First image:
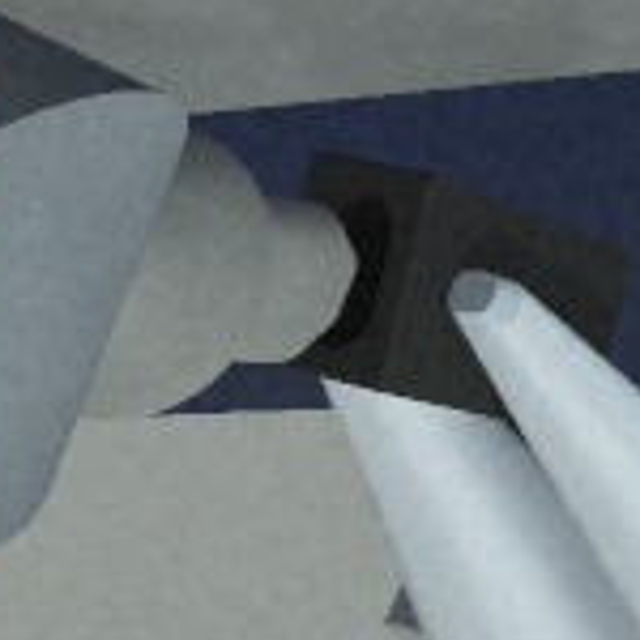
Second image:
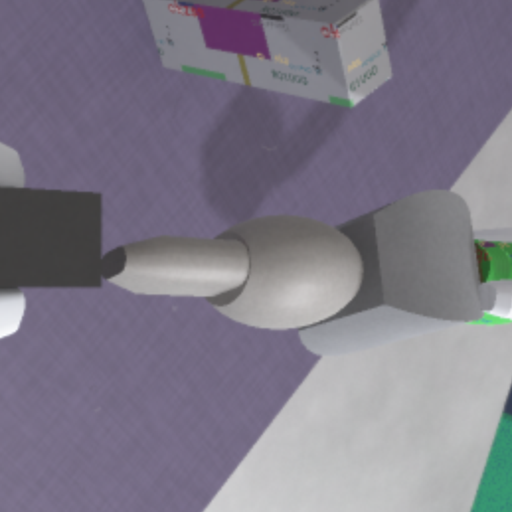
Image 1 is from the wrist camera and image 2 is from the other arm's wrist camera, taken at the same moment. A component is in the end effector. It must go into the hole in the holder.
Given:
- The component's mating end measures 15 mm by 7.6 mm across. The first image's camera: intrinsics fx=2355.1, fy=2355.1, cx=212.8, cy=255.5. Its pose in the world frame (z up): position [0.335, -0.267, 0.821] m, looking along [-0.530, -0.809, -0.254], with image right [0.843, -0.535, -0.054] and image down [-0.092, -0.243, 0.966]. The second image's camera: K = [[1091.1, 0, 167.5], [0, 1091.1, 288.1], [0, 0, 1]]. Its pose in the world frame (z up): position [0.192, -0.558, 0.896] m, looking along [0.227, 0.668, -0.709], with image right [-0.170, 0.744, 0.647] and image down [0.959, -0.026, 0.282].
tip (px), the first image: [327, 284]
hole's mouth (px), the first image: [345, 268]
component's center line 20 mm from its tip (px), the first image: [213, 277]
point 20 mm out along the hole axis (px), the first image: [234, 235]
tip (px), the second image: [113, 262]
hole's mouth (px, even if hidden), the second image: [65, 242]
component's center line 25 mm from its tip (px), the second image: [244, 270]
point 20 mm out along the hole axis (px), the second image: [168, 245]
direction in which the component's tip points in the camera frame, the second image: [-0.86, -0.04, -0.51]
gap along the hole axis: 7.6 mm
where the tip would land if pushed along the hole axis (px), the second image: [72, 262]
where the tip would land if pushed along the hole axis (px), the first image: [367, 296]
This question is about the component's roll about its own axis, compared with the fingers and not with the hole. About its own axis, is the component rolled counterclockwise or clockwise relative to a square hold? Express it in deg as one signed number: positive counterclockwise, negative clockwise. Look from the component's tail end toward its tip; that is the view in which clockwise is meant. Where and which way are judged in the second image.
-24
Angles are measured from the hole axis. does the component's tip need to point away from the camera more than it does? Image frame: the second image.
no
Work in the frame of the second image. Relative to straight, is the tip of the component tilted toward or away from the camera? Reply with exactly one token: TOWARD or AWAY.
AWAY
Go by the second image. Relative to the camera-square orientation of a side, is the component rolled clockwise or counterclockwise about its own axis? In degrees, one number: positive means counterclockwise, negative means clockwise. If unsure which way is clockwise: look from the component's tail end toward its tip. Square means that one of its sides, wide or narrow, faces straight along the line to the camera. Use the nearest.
-15
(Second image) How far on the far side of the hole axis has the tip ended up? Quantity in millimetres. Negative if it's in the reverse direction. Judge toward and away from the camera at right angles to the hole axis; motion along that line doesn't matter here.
-2.2
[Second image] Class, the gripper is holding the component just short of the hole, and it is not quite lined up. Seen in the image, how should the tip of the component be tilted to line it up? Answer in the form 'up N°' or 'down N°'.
down 2°
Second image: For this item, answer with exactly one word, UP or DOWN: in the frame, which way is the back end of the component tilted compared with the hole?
DOWN
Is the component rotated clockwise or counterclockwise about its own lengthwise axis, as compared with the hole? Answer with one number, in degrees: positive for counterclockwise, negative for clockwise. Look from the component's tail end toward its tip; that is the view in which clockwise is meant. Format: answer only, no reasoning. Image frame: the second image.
-12
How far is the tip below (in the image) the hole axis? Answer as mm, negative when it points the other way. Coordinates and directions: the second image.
3.0
